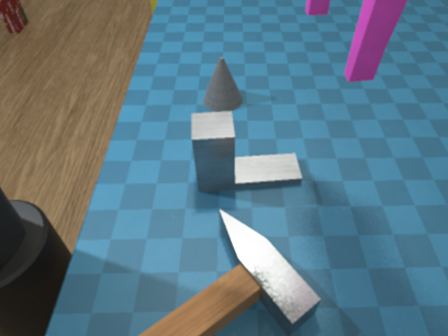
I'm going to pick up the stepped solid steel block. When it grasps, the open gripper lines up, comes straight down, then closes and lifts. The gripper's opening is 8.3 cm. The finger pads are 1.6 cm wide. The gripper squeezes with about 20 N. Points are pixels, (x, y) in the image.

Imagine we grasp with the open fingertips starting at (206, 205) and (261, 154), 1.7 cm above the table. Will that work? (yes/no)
no
